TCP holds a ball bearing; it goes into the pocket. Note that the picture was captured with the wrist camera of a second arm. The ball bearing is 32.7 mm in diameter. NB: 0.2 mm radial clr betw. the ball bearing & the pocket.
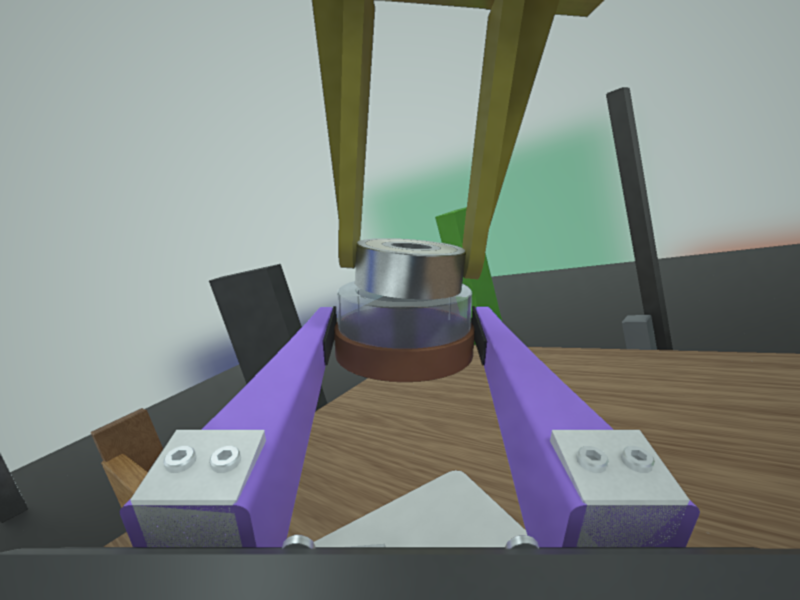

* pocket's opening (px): (404, 289)
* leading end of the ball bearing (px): (408, 285)
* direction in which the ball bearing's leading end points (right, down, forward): [-0.07, 0.97, 0.25]
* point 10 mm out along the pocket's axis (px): (404, 261)

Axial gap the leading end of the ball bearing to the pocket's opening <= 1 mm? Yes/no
no
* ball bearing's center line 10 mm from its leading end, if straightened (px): (408, 252)
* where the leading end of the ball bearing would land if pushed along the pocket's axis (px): (408, 304)
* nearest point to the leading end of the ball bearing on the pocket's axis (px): (404, 272)

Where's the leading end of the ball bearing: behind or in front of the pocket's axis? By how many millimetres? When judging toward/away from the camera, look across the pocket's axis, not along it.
in front, 19.5 mm

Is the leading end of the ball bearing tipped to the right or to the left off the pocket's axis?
left

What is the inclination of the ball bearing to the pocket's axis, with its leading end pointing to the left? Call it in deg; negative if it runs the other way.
+4
